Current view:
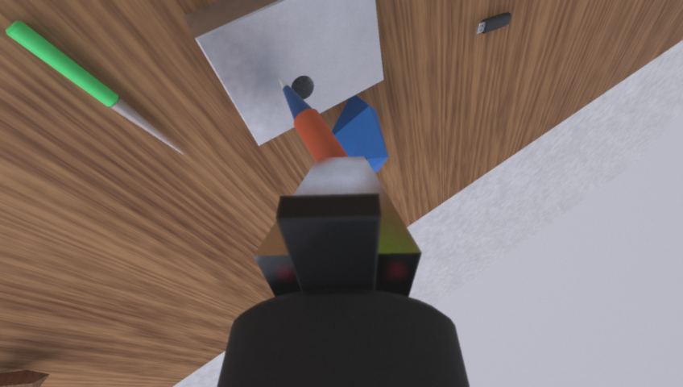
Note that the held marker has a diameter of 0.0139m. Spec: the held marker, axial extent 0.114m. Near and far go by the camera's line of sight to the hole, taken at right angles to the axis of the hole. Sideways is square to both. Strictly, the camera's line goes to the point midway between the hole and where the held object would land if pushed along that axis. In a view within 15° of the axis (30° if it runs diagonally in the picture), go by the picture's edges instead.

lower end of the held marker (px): (280, 79)
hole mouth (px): (302, 88)
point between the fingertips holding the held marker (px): (343, 185)
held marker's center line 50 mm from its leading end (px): (325, 148)
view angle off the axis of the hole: 33 degrees
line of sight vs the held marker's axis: 45 degrees
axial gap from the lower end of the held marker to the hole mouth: 1.9 mm
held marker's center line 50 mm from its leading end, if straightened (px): (321, 126)
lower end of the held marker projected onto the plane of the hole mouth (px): (278, 77)
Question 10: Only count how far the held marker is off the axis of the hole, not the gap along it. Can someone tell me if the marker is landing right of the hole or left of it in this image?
It's landing left of it.
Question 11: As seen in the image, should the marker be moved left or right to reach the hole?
Right
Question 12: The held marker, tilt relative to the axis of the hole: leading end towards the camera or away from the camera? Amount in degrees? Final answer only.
towards, 15 degrees
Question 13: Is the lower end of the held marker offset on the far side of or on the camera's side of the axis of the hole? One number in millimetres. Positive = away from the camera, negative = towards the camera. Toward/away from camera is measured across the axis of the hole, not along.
-14.5
